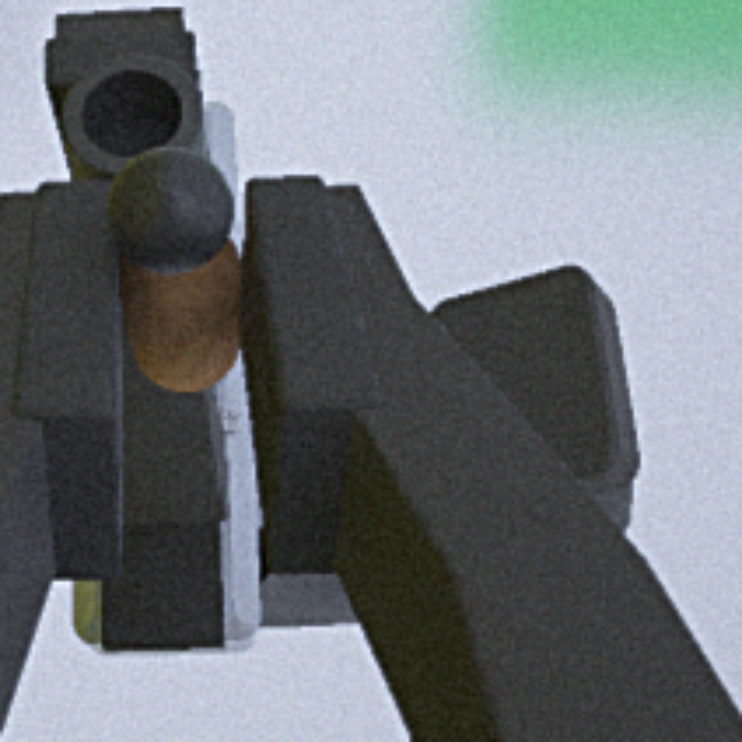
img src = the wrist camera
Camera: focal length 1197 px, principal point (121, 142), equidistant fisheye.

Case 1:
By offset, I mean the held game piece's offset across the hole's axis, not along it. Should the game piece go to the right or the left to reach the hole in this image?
The left
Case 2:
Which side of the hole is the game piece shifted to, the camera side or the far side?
The camera side, 33.1 mm.
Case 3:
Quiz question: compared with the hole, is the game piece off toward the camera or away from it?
Toward it
